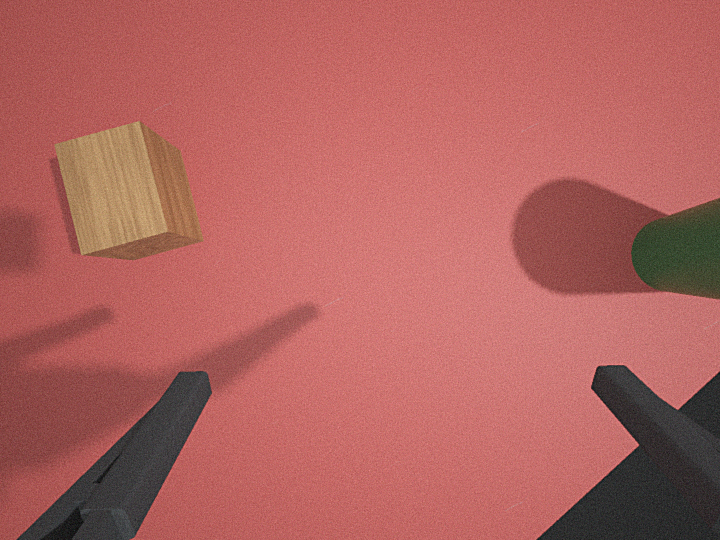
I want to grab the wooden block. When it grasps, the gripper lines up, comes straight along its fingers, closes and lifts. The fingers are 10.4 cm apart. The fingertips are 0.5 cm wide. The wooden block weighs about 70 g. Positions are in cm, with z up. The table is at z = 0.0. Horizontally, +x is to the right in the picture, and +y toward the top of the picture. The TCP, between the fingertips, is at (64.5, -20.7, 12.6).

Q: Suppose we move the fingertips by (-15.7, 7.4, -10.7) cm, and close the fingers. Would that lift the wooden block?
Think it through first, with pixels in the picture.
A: Open fingertips: (20, 202) and (198, 199)
Their height above the table: 1.9 cm
Way in: clear.
The fingers overlap it by 2.6 cm from their tips.
Width at the pads: 4.5 cm
Once gripped, the pads press on it head-on.
Weight: about 70 g
Center of mass: (136, 197)
The pads can hold that.
Answer: Yes.

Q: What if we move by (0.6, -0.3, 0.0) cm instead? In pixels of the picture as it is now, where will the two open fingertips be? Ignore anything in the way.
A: (232, 392) and (614, 386)

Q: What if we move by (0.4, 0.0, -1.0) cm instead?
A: (237, 373) and (583, 368)

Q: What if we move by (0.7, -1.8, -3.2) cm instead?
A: (267, 409) and (556, 405)

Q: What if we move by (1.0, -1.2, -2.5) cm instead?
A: (268, 397) and (575, 393)

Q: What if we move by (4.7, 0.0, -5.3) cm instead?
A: (376, 347) and (625, 344)

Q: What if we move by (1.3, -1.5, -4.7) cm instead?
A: (291, 389) and (551, 385)

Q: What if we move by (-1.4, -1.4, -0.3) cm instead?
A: (165, 428) and (535, 423)
